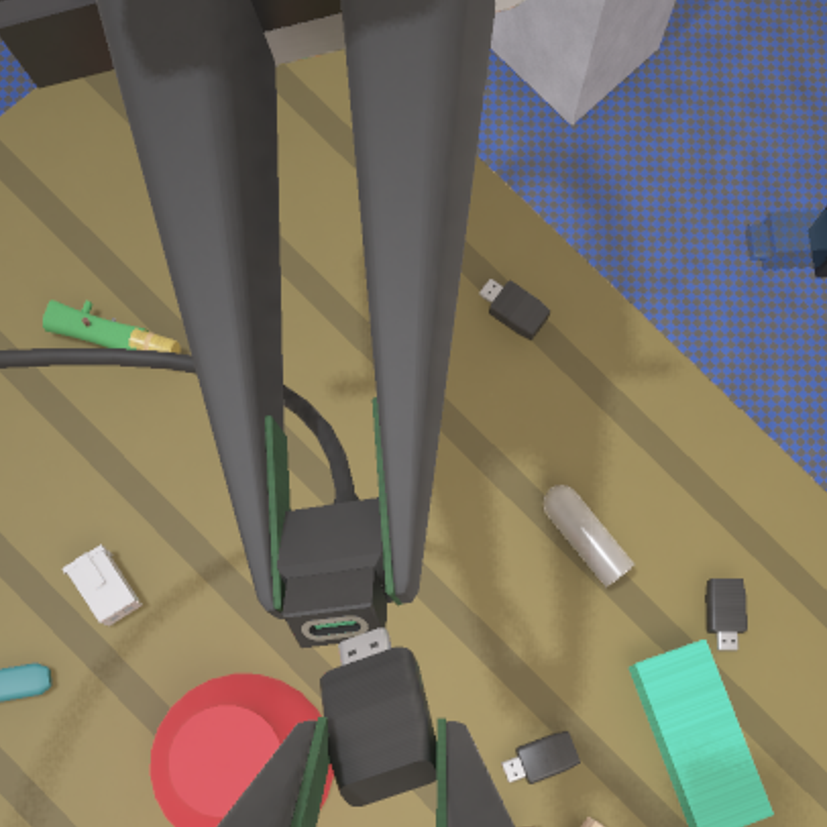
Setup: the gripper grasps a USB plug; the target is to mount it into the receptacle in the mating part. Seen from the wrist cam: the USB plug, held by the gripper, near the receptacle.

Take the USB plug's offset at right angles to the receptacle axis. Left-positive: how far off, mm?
-4.6 mm
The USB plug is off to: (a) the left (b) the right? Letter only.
b
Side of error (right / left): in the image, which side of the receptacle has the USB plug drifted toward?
Right
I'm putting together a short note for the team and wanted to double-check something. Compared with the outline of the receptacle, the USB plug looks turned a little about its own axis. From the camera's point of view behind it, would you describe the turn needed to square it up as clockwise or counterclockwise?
Clockwise
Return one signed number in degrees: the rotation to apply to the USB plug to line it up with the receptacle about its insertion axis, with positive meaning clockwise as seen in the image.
6
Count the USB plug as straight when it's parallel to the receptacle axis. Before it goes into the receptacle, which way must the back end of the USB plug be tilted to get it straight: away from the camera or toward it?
The back end must be tilted 7° away from the camera.
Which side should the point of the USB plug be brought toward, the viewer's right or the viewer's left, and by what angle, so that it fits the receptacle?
The viewer's right, 10°
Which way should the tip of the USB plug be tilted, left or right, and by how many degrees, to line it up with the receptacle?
Right, 10 degrees
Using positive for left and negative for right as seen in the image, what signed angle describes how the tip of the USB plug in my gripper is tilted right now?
10°
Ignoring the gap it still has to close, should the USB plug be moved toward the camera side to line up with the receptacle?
No
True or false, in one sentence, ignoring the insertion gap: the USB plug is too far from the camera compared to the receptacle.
False, it is not too far from the camera.
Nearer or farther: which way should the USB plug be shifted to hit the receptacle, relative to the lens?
Farther
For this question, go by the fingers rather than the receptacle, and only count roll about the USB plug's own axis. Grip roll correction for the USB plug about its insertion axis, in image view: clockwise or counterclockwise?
clockwise
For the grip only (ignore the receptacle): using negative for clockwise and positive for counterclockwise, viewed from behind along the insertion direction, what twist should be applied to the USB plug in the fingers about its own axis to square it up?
-17°
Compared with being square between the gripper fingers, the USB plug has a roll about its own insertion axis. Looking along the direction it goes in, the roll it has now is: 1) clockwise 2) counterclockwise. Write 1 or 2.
2
